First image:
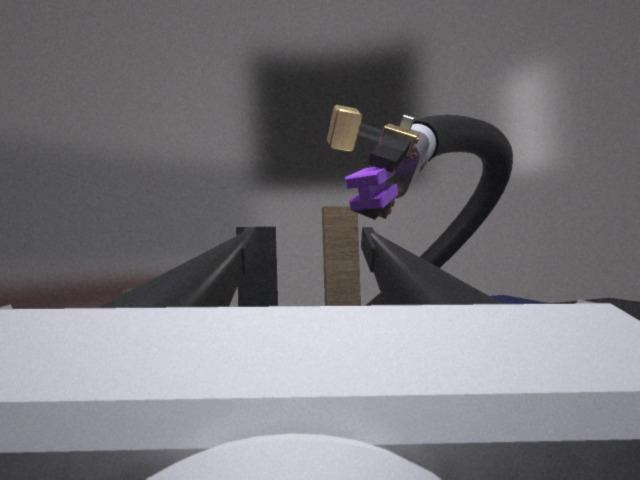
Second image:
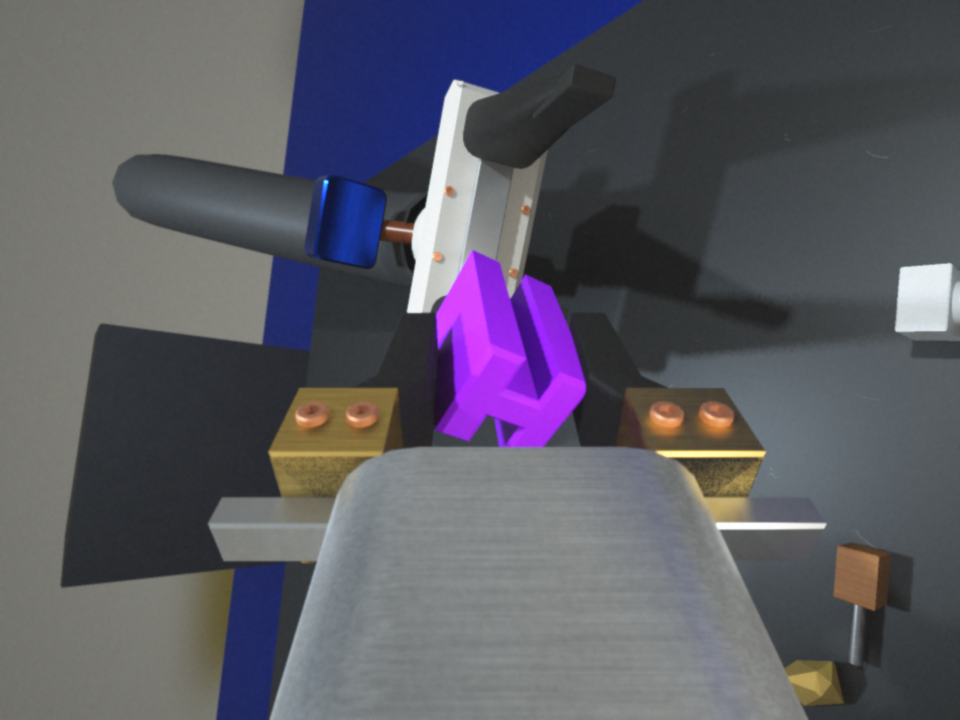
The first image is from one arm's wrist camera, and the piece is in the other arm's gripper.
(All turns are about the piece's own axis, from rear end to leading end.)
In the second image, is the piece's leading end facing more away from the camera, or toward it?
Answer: Away
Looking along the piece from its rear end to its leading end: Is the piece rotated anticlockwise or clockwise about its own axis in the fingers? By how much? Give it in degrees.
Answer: Clockwise, 28 degrees
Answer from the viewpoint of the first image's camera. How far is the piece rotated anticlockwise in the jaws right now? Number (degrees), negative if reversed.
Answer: 28
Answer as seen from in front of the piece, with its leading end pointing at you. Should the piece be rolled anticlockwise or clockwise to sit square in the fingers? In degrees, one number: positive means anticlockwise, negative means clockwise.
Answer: -28
